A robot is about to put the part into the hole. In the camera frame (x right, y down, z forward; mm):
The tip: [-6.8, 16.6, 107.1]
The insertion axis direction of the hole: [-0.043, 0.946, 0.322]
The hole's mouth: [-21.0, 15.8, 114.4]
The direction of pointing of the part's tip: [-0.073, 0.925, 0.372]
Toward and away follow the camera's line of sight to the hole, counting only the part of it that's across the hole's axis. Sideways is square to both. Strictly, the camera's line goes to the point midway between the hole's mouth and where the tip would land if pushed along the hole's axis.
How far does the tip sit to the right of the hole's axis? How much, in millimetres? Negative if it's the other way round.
13
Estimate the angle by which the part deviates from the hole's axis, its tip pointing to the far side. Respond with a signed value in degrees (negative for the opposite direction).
3
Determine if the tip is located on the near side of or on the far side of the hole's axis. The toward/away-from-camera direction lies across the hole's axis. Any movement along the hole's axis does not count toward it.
near side
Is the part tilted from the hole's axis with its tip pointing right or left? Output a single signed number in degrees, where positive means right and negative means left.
-1
